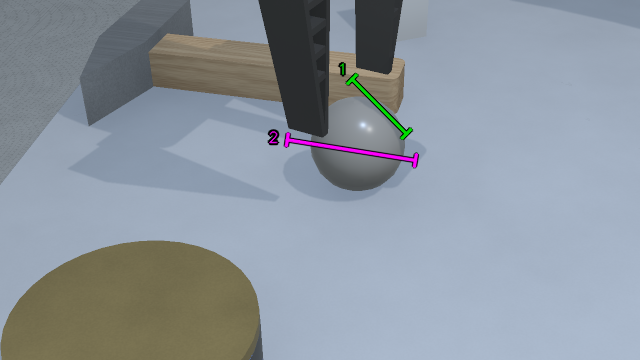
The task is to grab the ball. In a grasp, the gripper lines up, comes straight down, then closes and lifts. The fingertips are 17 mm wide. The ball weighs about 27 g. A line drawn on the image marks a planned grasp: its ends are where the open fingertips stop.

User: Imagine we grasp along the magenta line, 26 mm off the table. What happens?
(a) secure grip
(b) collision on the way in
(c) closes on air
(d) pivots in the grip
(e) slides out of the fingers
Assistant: a
